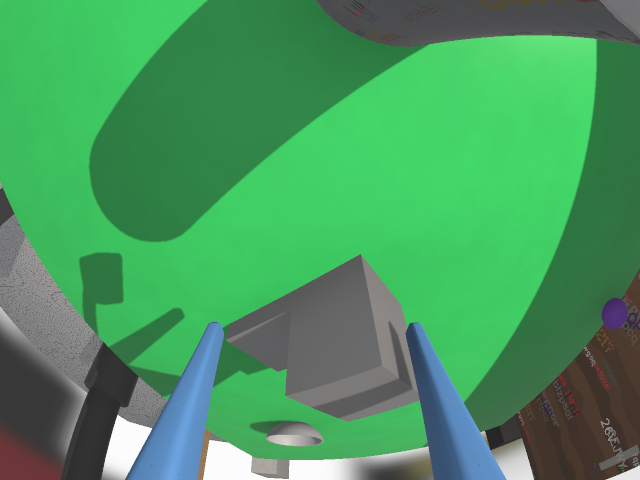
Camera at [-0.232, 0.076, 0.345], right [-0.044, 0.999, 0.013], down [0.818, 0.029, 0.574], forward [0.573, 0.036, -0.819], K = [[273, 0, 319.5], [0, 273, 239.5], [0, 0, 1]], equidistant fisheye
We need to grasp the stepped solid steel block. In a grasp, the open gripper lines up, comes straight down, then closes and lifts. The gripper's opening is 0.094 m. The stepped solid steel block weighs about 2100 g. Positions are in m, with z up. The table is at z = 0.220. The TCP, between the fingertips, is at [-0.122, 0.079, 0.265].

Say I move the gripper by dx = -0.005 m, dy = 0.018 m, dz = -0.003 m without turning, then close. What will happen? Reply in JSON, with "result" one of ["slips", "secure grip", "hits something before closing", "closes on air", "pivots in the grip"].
{"result": "slips"}
